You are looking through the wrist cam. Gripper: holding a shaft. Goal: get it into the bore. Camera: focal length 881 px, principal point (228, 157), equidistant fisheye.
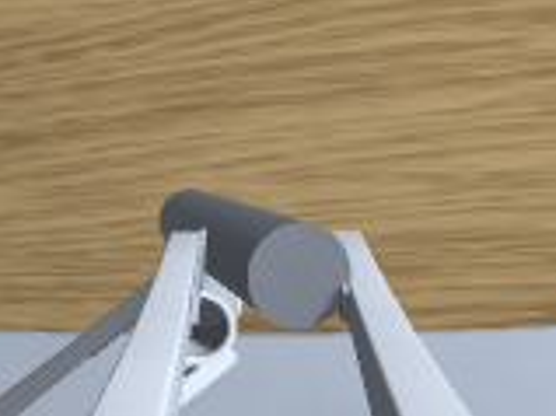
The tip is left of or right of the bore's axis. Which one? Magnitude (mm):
Left, 1.2 mm
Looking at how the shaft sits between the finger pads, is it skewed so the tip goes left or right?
Left
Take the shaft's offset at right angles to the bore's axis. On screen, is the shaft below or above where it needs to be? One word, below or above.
above
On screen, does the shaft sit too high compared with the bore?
Yes
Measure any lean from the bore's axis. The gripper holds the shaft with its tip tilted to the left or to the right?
The tip is tilted to the left.
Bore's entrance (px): (197, 328)
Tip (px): (190, 221)
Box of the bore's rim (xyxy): [166, 298, 227, 358]
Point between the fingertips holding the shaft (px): (265, 242)
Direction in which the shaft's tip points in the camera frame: [-0.22, -0.02, 0.98]
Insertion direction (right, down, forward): [0.02, -0.02, 1.00]
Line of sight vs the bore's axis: 13°
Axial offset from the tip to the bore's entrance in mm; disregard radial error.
Unclear from nearly end-on: about 2 to 28 mm. A look from the side would settle it.
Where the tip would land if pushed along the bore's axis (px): (192, 218)
